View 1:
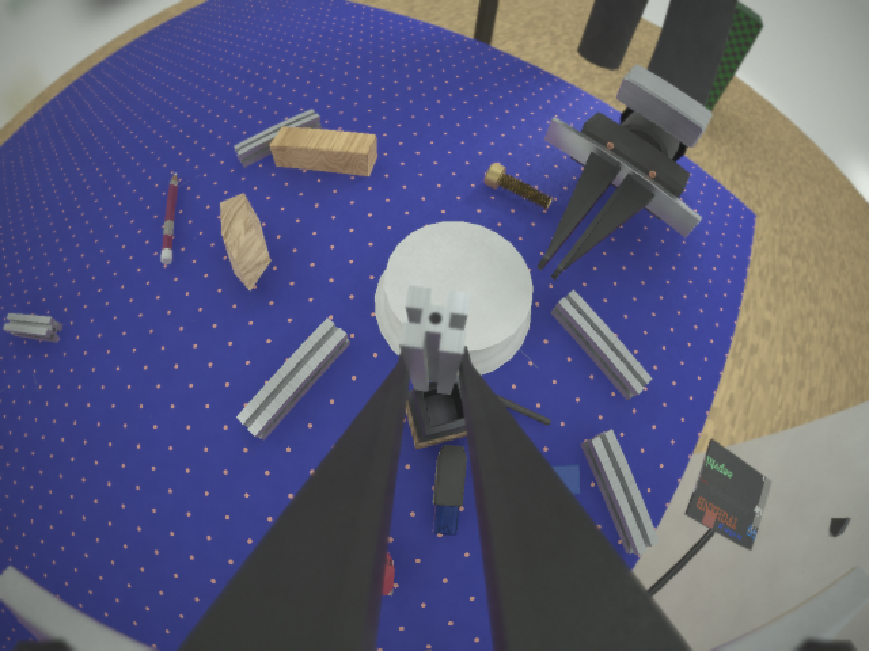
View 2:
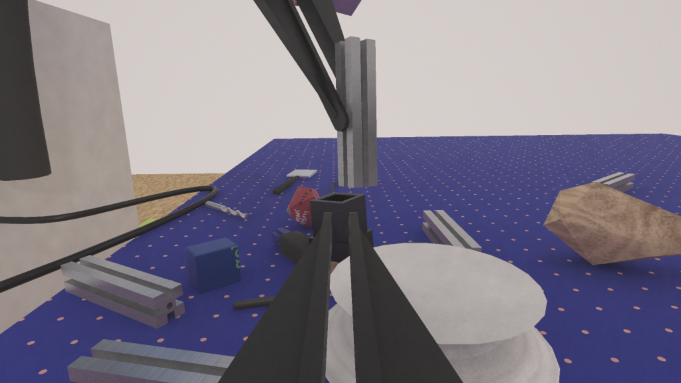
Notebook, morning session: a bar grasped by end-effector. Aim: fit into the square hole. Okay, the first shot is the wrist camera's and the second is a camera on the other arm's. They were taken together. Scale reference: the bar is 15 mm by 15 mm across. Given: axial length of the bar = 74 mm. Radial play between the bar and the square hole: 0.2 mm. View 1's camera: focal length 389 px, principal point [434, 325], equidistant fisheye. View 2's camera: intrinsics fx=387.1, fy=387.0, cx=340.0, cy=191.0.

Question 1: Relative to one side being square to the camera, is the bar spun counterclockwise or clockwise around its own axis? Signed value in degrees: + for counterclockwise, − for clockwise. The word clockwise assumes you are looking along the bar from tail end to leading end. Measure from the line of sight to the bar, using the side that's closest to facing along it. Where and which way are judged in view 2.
34
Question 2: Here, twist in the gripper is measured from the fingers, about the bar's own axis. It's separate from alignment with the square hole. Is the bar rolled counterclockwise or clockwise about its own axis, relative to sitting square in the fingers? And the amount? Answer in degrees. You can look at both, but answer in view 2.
Clockwise, 8°
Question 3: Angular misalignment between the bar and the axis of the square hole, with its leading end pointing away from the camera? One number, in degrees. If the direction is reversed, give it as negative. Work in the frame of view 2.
-5
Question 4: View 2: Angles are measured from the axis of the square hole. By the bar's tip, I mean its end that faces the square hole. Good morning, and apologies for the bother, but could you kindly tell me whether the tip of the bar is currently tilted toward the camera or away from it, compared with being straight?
Toward
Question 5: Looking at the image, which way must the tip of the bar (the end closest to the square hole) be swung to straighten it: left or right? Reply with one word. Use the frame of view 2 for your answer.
right
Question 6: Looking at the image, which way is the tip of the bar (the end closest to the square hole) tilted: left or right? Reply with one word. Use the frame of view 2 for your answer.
left
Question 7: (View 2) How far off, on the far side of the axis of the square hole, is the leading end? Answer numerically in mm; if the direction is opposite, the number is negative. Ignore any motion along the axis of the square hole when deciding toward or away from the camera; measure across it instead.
-5.7
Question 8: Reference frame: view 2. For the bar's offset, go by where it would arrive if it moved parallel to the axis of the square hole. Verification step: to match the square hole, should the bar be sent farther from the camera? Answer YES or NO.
YES
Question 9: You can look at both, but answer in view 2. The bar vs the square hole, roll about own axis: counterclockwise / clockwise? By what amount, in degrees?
Clockwise, 23°
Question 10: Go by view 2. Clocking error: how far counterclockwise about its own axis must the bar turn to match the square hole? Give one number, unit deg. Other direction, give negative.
23
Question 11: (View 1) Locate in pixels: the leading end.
[435, 374]
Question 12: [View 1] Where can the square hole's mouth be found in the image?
[444, 404]
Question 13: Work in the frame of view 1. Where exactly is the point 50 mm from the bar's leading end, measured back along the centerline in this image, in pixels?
[435, 344]
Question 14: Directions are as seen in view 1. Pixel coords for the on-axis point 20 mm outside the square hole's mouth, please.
[451, 397]
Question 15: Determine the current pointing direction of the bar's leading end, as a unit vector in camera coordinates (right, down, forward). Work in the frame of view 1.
[0.00, 0.30, 0.95]
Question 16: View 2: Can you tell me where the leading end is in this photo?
[357, 185]
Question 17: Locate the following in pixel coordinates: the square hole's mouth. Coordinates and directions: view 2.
[337, 197]
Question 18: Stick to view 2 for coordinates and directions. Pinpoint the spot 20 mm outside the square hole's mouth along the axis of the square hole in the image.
[334, 161]
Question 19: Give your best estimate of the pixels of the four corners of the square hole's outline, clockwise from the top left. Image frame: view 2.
[318, 199], [334, 193], [357, 195], [341, 201]
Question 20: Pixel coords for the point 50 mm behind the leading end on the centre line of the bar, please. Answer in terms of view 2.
[355, 90]
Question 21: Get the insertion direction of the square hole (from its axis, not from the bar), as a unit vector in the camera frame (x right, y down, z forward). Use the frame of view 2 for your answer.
[0.08, 0.98, 0.19]
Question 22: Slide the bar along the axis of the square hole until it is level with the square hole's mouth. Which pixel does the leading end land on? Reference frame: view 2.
[358, 198]
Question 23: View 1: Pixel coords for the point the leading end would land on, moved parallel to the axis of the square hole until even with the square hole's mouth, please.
[433, 378]
